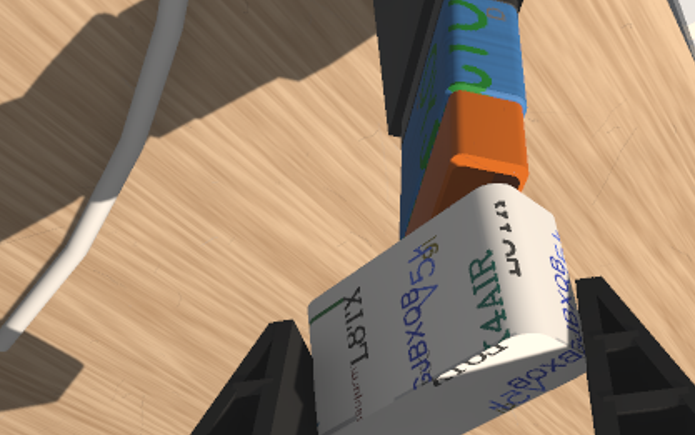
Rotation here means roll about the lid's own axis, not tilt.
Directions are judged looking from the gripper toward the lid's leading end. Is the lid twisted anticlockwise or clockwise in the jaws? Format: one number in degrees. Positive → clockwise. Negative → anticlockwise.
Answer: -31
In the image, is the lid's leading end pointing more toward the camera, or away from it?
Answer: Away
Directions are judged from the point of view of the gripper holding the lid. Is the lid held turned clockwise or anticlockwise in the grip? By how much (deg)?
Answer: Anticlockwise, 31 degrees
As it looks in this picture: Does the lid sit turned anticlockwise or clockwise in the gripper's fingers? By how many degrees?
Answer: Anticlockwise, 31 degrees
